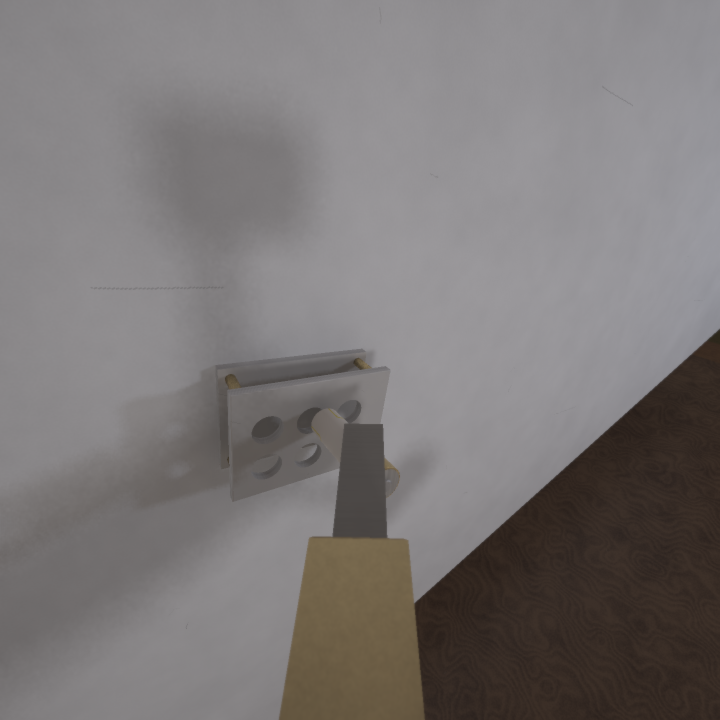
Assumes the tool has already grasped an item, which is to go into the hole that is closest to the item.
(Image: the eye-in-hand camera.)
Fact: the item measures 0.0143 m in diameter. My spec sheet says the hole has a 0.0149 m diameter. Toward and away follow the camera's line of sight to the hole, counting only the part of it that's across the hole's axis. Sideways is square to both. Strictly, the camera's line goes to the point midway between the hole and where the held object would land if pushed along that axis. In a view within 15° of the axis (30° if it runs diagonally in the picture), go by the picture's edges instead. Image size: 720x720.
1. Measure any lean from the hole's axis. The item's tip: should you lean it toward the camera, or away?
toward
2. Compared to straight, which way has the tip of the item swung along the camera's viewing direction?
Away from the camera
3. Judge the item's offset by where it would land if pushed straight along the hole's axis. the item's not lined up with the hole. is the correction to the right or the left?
to the left
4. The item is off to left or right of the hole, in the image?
Right
